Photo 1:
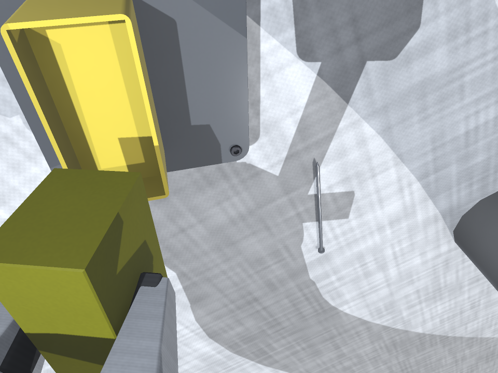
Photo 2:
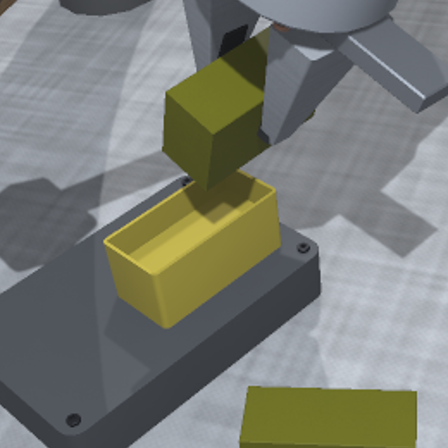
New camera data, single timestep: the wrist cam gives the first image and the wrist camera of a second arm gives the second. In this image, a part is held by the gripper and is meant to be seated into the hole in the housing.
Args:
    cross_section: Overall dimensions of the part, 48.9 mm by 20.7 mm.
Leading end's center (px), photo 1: (123, 242)
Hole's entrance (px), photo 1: (102, 129)
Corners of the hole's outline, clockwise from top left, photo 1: (6, 30), (124, 19), (165, 195), (85, 208)
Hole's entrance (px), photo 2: (191, 215)
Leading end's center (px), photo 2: (239, 133)
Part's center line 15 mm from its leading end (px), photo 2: (244, 102)
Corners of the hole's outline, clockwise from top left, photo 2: (106, 241), (223, 163), (273, 190), (154, 273)
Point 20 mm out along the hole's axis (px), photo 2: (181, 165)
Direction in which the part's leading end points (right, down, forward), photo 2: [-0.11, 0.48, 0.87]
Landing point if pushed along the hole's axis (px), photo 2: (245, 179)
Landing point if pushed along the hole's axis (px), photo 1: (124, 198)
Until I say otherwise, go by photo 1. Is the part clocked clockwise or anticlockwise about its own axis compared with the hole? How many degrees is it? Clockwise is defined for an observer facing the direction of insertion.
0°
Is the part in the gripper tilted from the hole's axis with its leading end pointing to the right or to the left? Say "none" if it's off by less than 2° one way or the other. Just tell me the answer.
Right
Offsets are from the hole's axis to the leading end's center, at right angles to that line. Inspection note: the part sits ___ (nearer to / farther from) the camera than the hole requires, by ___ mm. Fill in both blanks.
Farther from, 23.7 mm
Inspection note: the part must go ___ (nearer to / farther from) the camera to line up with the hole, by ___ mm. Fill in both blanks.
Nearer to, 23.7 mm
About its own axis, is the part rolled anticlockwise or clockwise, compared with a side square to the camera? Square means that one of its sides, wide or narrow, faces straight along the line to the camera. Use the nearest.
Anticlockwise
